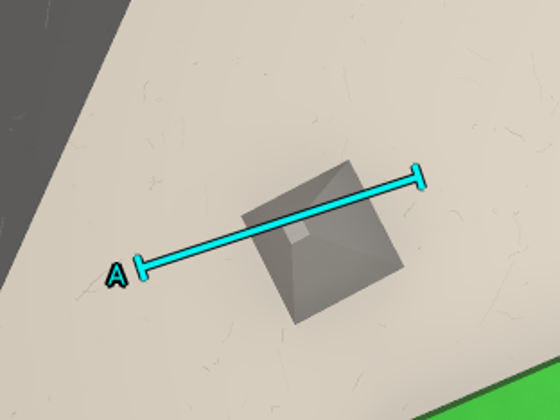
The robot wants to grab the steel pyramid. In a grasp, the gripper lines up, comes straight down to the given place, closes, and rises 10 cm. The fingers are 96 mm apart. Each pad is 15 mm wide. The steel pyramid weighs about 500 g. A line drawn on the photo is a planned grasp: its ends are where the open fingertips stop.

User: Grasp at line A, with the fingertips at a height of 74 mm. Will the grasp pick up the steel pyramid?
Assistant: No.
